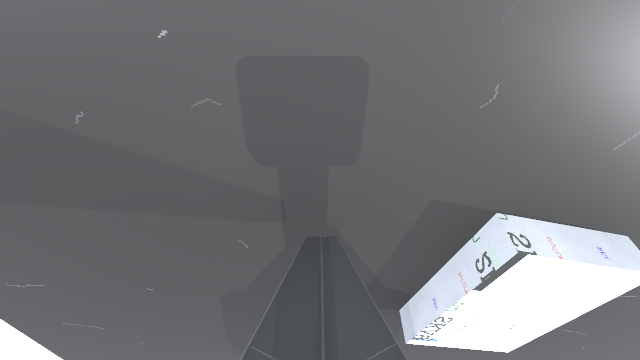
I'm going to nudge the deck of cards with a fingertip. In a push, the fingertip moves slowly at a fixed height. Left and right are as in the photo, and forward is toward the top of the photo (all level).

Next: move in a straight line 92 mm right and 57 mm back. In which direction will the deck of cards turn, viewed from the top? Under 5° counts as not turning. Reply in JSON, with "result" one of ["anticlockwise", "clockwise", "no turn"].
{"result": "anticlockwise"}

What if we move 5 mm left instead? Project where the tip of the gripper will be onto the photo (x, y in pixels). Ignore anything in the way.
(308, 244)

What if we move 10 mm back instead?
(321, 259)
